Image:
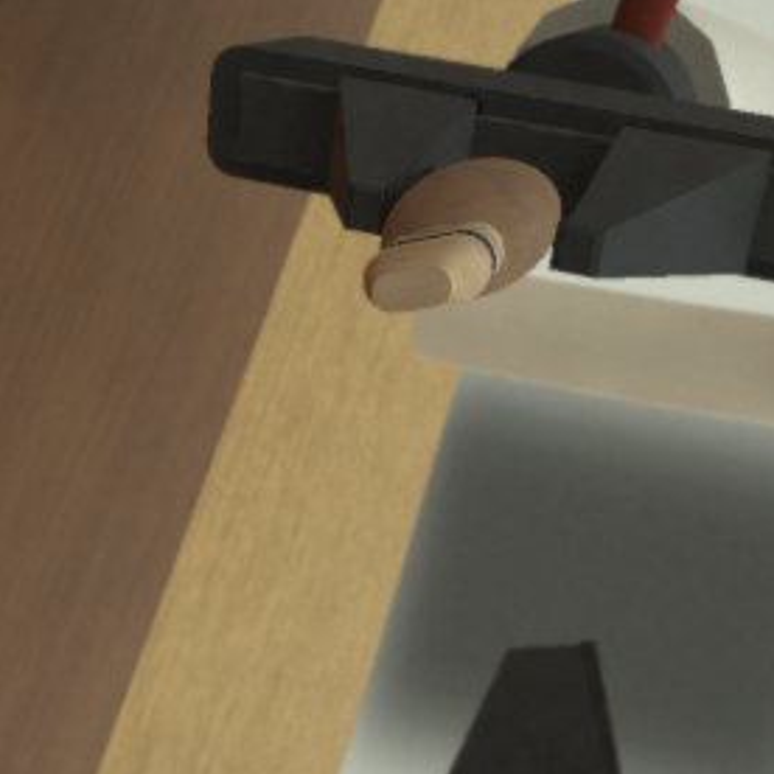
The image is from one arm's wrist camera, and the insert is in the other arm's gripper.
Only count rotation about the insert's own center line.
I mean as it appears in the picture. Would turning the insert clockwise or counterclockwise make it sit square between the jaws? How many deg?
clockwise, 21°

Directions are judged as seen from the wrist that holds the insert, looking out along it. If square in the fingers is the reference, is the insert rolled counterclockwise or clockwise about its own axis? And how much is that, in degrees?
clockwise, 21°

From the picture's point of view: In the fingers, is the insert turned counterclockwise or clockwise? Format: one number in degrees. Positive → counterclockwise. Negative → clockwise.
21

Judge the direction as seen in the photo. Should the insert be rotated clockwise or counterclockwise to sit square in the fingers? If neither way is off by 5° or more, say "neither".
clockwise
